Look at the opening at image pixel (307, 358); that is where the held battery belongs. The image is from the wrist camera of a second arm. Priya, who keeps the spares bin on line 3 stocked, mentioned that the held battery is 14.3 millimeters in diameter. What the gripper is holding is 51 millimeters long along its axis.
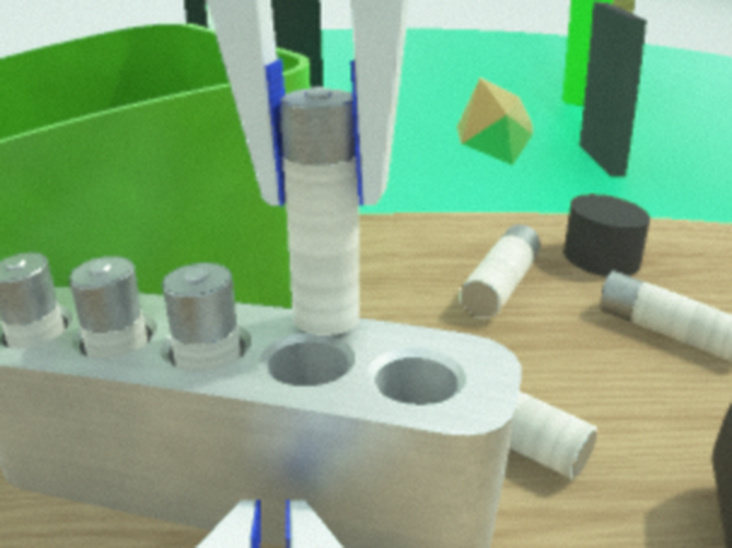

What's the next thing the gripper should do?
Shift the held battery 4 mm left and 13 mm toward the camera. Then slide it straight in.
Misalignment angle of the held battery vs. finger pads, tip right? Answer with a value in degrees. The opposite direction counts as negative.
-3
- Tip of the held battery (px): (326, 319)
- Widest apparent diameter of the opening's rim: 82 px
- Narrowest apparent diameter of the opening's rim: 46 px
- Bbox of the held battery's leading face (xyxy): [293, 303, 358, 336]
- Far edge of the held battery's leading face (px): (325, 303)
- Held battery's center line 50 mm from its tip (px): (318, 96)
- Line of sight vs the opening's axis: 56°
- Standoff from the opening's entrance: 1 mm
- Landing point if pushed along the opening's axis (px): (326, 324)
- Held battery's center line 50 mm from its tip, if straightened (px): (318, 96)
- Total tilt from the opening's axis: 0°
